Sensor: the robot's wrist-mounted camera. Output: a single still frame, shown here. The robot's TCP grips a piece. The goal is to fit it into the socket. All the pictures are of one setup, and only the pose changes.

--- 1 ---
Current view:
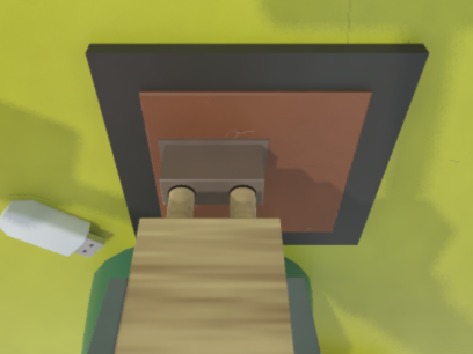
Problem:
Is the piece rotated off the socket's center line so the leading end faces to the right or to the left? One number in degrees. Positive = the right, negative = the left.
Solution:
0
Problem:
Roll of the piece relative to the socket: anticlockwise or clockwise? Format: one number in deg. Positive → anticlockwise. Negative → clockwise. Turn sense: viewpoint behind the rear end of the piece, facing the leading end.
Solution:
0
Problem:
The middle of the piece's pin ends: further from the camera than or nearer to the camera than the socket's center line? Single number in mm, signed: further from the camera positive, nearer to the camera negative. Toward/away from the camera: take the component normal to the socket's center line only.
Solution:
0.0
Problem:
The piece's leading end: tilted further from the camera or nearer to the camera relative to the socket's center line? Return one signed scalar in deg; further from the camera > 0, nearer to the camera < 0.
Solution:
0
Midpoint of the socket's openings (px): (212, 193)
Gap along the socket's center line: 0.2 mm

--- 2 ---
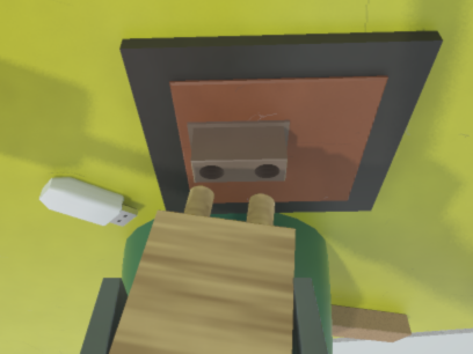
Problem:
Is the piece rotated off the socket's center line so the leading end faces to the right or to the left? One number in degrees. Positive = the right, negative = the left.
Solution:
9
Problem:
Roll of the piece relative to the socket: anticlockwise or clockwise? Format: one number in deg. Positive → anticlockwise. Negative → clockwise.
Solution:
-2
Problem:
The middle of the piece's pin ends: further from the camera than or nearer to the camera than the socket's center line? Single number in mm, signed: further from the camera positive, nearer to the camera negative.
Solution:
-4.5
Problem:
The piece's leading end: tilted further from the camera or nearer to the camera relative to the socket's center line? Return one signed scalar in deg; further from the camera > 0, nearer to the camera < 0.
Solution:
7
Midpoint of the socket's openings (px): (239, 171)
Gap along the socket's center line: 11.7 mm

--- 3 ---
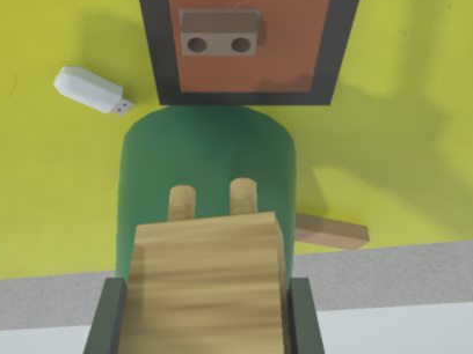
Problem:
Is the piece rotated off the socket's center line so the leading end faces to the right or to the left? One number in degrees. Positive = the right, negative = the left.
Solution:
0
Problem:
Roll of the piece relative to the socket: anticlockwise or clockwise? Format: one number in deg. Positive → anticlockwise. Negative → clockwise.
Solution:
14
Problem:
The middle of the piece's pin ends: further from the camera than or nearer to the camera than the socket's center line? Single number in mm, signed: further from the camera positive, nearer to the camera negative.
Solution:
-5.6
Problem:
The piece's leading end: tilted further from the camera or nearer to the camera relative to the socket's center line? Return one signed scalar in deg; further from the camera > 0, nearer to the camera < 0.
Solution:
0
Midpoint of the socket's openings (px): (219, 45)
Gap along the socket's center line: 69.4 mm

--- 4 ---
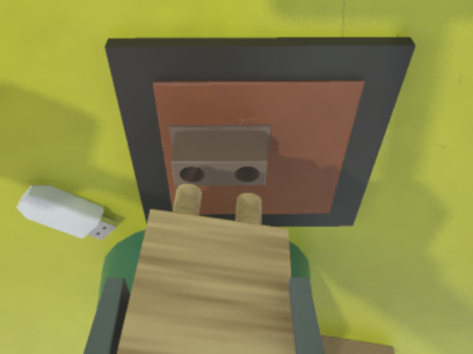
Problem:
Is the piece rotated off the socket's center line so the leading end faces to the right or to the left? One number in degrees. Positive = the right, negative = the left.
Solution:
3
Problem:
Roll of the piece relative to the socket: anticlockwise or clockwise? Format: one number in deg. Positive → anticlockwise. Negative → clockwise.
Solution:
-10
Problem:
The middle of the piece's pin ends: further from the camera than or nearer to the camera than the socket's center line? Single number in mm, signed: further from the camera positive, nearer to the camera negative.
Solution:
-5.2
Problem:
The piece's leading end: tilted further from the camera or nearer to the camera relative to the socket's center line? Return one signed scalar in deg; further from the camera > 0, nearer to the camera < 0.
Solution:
1
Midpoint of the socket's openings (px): (219, 174)
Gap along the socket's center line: 11.6 mm

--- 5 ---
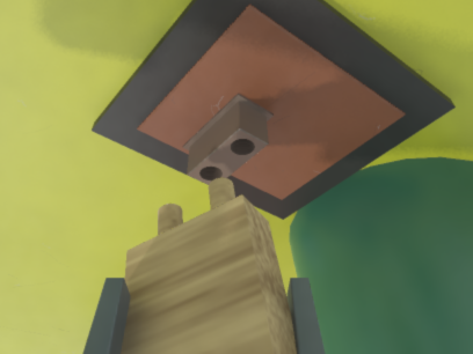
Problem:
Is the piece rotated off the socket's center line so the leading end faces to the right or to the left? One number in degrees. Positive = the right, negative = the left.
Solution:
-8
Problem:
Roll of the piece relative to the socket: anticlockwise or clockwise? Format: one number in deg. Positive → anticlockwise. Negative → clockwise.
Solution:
-22
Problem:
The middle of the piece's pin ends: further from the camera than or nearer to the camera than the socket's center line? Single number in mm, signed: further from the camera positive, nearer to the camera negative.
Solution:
-6.7
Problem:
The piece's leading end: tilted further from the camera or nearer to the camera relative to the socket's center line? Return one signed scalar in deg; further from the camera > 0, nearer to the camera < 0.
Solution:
4
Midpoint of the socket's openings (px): (226, 160)
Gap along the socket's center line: 20.6 mm

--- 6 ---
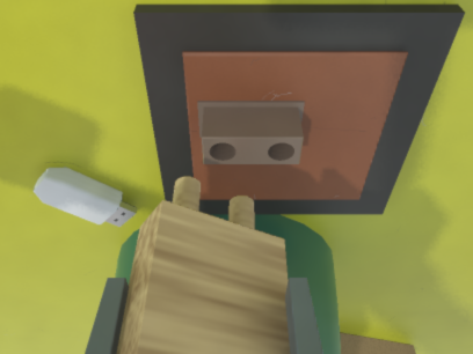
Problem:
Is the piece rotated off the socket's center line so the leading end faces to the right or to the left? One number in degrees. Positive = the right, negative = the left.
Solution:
1
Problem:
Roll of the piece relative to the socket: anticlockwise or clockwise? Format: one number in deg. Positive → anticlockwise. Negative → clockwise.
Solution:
-30
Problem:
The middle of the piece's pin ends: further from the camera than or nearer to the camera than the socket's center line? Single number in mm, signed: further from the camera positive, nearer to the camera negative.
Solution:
5.7
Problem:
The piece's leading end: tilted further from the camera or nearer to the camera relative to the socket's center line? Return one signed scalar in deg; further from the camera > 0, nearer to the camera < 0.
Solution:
-1
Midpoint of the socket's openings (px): (251, 151)
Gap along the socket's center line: 11.1 mm

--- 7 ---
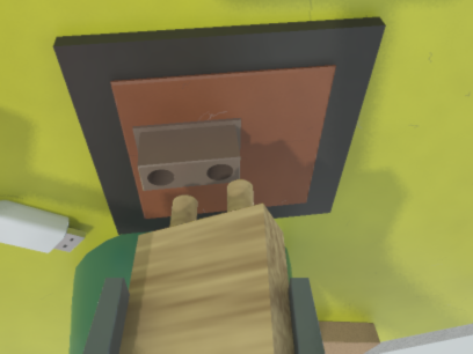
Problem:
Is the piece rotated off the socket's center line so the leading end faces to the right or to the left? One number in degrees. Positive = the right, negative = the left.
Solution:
6
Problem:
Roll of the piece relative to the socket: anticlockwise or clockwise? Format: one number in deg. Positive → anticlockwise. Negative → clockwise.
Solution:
24
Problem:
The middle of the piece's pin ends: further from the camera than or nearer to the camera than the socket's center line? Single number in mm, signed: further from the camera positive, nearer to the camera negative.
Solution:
1.1
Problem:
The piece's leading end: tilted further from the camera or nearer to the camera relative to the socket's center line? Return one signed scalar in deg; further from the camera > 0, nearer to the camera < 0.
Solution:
2
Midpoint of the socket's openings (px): (190, 175)
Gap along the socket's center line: 6.8 mm

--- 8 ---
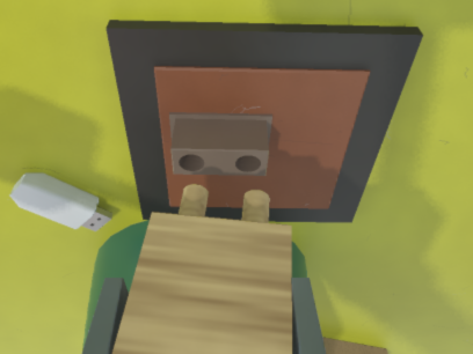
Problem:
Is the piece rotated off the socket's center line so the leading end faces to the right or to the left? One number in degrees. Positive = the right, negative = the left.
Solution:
6
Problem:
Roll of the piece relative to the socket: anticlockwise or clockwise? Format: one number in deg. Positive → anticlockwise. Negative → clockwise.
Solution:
1
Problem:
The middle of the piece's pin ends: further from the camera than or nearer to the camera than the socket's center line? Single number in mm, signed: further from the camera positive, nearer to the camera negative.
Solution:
-0.8
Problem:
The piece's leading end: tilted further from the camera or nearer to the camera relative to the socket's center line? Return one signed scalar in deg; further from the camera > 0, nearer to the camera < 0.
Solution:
-1
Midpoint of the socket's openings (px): (219, 163)
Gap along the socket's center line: 12.2 mm
